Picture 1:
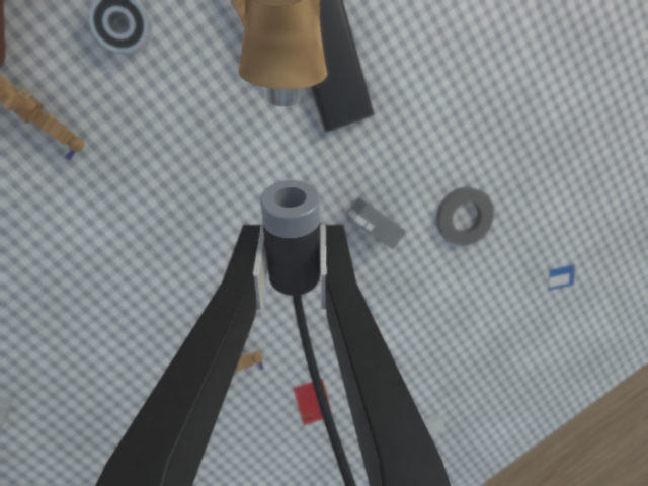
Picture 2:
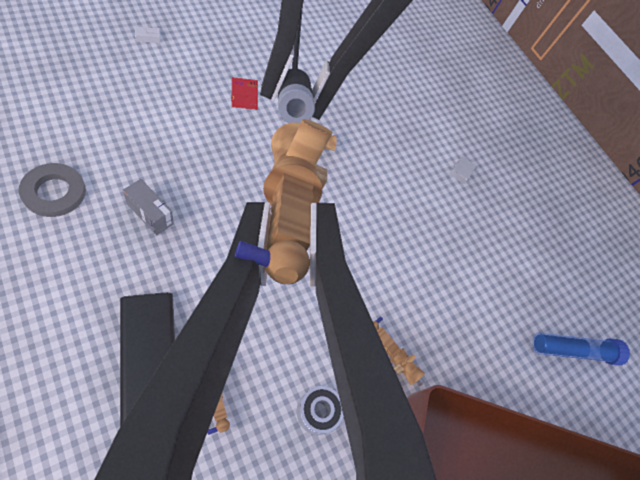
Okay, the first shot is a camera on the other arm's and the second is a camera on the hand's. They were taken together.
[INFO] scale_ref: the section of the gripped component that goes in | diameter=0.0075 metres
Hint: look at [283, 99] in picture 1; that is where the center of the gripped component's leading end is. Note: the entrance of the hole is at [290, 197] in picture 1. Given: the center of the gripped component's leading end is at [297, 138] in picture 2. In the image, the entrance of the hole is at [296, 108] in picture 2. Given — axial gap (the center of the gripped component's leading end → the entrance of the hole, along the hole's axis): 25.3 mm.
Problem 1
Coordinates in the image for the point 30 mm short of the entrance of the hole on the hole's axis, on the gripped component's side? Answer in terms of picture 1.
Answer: [283, 83]

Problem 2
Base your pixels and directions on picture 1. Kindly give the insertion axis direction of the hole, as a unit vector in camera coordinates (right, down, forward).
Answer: [-0.01, 0.72, 0.70]

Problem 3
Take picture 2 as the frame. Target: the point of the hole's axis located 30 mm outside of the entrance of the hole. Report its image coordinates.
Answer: [298, 138]

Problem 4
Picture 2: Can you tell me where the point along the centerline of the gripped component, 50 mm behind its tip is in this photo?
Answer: [290, 218]

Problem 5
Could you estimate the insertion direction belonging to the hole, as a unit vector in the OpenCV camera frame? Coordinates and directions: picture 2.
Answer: [-0.07, -0.60, 0.80]

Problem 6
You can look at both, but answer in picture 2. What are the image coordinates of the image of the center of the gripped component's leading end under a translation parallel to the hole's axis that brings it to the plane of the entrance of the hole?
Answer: [295, 112]

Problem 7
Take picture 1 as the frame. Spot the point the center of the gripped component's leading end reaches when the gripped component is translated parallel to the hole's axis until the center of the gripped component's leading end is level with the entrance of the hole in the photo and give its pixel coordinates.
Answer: [288, 192]

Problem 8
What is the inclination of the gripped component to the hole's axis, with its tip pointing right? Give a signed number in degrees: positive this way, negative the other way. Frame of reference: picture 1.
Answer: -2.7

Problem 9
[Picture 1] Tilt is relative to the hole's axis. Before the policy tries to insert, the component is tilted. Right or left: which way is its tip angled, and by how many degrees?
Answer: Left, 2.7 degrees

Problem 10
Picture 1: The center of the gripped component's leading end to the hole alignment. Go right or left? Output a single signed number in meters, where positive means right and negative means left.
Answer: 0.000

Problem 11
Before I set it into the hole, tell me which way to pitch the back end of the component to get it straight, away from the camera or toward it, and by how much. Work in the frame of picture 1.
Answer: Toward the camera by 3.6°

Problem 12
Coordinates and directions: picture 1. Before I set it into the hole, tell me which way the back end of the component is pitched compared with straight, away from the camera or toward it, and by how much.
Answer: Away from the camera by 3.6°

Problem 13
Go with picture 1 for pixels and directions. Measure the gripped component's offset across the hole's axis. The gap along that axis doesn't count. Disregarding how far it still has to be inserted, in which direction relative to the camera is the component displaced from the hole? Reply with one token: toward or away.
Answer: away

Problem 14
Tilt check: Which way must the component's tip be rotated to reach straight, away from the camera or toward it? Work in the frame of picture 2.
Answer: The tip must be rotated 2.3° away from the camera.
